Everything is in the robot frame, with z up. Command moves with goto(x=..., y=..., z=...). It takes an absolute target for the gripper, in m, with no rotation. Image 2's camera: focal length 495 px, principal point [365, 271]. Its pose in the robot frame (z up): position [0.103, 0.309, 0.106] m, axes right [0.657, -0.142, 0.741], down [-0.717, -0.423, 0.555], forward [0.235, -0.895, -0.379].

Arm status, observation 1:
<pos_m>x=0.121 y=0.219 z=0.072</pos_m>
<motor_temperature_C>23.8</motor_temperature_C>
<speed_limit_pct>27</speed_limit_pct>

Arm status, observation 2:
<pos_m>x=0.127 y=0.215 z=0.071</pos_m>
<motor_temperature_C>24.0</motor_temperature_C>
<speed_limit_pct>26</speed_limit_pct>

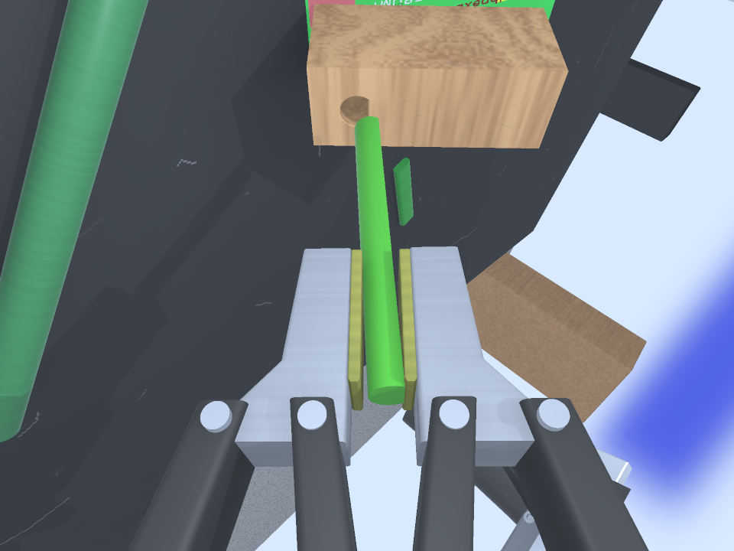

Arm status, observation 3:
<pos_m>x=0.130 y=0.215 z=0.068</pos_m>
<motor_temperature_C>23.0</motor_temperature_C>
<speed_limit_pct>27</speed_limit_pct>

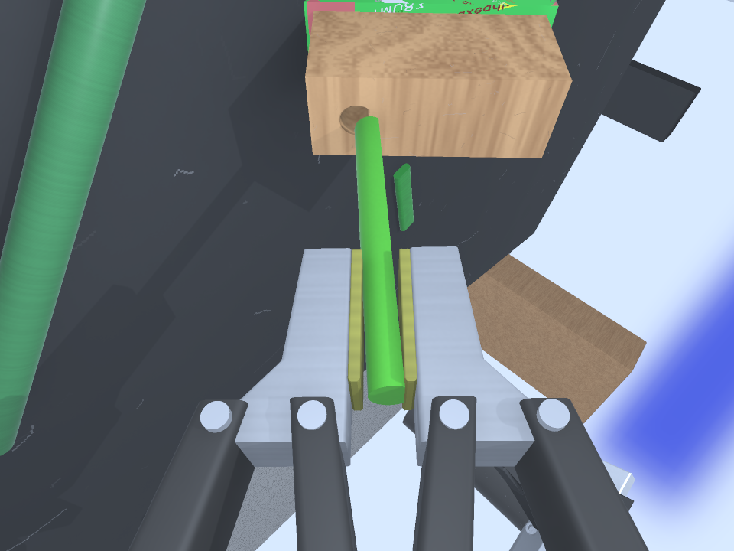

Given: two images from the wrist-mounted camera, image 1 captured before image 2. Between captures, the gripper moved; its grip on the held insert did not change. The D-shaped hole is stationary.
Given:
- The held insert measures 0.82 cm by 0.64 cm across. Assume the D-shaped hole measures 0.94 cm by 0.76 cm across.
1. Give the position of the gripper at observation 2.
x=0.127 y=0.215 z=0.071
